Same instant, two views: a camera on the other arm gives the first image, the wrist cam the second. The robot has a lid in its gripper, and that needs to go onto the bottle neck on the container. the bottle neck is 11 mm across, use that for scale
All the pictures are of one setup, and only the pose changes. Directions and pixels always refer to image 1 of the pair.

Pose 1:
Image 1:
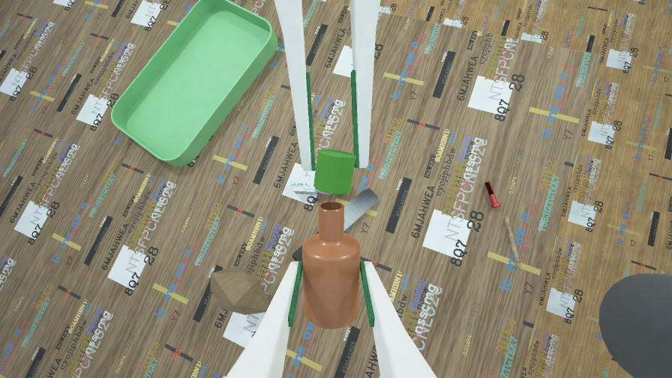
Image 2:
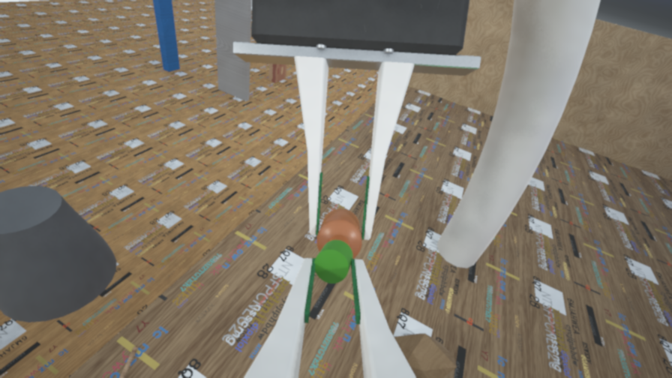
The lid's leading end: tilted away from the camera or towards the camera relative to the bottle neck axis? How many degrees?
1° towards
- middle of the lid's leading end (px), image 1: (331, 188)
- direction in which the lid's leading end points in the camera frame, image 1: [-0.14, 0.95, 0.29]

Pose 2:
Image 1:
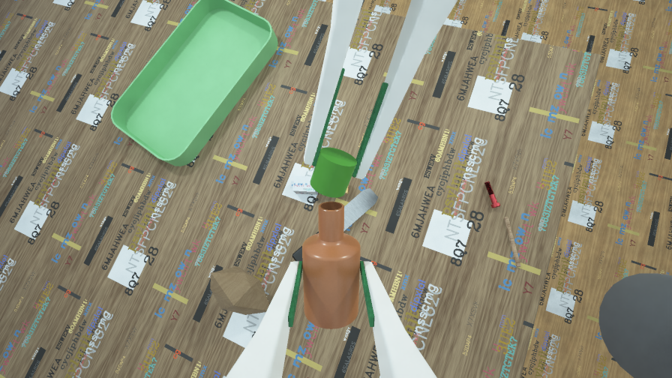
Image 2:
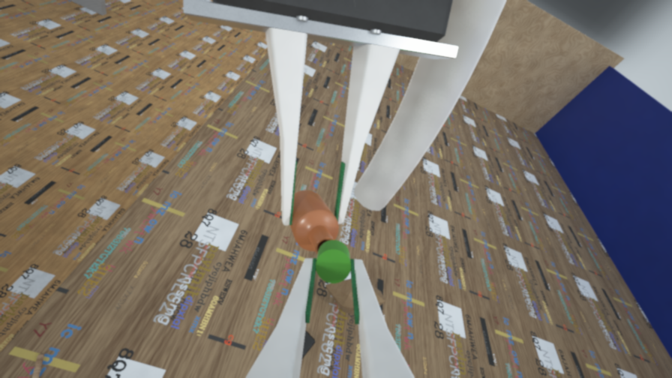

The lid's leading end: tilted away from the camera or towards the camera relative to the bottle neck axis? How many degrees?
11° away
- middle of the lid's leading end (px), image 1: (327, 187)
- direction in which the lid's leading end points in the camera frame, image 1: [-0.31, 0.83, 0.47]
